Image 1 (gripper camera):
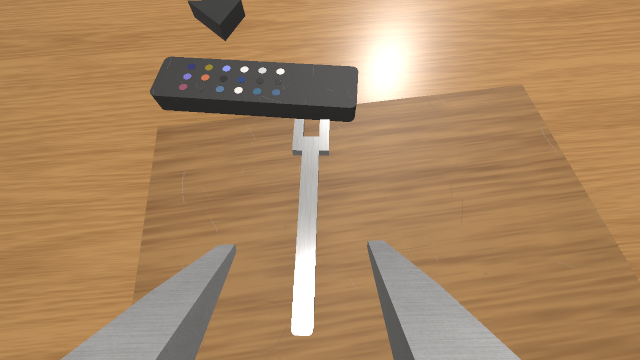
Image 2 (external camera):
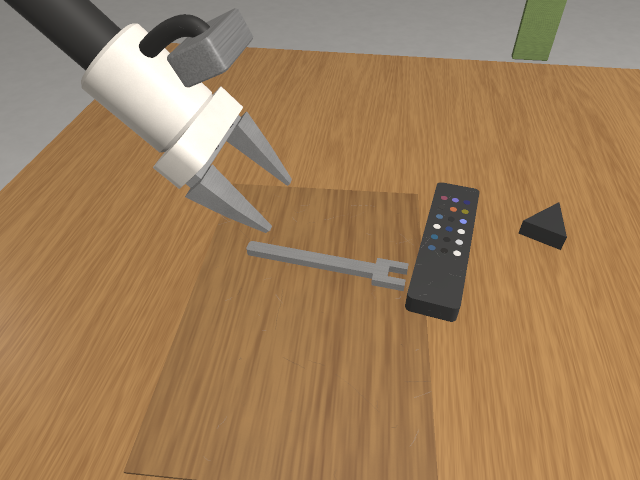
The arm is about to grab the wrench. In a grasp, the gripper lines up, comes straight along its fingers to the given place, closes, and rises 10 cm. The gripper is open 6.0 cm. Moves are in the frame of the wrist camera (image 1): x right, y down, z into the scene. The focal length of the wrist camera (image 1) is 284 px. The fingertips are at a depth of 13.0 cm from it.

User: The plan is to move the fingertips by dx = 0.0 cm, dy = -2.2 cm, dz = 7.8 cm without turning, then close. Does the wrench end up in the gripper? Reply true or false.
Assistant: false
